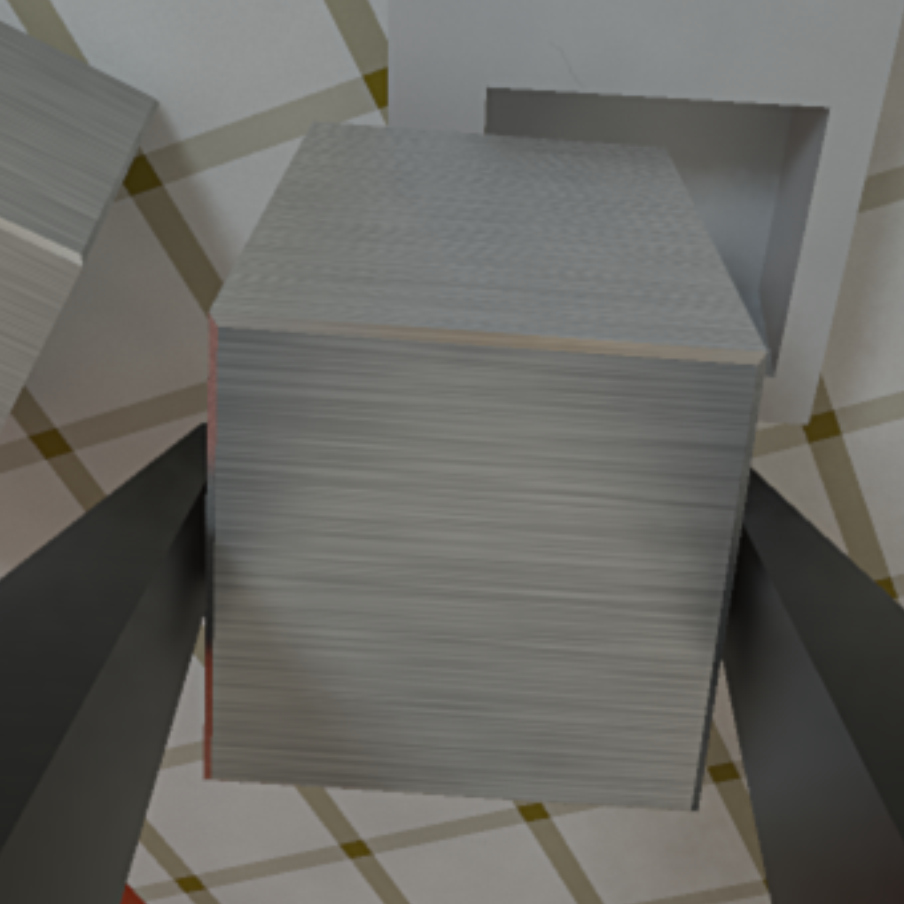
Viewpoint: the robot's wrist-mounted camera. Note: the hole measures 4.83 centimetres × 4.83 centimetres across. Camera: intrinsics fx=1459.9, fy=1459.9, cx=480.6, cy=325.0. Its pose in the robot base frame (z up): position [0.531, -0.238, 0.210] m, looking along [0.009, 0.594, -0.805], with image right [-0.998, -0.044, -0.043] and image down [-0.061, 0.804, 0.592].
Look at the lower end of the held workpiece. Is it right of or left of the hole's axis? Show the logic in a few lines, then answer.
Leading end at [476, 299], hole at [639, 241]
Gap along the axis ≈ 17.6 mm
Pushed straight in, it lands at [481, 231]
Its miss has a component of 157.8 px left
Scale that way ≈ 6.67 px/mm
Offset = 157.8 / 6.67 = 23.7 mm
Answer: left
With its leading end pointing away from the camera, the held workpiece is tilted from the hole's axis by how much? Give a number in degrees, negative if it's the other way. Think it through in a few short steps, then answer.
If it were straight, the held workpiece would be seen about 35° from end-on
It's seen about 19° from end-on
Its rear end leans 35 - 19 = 16° toward the camera, so its leading end points away from the camera
Answer: 16
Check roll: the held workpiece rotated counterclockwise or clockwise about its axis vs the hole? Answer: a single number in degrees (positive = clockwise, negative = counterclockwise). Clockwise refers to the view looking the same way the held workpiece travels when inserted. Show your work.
Across its leading end, its midline runs from [314, 287] to [638, 310]
Matched to the hole, that would run from [313, 291] to [638, 307]
So it's rolled about 1° clockwise
Answer: 1
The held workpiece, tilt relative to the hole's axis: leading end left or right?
left
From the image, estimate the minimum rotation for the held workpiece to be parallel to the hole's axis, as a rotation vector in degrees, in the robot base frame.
[-17, 1, 0]
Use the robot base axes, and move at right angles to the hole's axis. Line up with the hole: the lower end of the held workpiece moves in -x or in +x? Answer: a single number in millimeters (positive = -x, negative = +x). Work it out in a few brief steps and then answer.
Move right ≈ 23.7 mm, along [-1.00, -0.08, 0.00]
Move away from the camera ≈ 1.9 mm, along [-0.08, 1.00, 0.00]
x: 23.7 × -1.0 + 1.9 × -0.08 = -23.9 mm
Answer: 23.9
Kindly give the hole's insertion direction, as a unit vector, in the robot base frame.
[0.00, 0.00, -1.00]
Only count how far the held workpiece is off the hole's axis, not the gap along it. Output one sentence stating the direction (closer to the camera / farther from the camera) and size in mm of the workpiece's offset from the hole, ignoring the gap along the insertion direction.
The workpiece is 1.9 mm closer to the camera.
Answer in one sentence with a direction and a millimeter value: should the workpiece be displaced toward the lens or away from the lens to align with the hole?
It should be displaced 1.9 mm away from the lens.
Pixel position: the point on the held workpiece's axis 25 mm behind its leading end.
[474, 364]
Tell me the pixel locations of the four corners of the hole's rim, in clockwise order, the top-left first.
[486, 86], [830, 107], [774, 377], [472, 358]
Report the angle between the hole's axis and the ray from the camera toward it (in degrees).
33
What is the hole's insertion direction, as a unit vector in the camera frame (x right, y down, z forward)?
[0.04, -0.59, 0.80]
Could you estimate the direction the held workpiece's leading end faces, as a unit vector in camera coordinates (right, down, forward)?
[0.01, -0.34, 0.94]
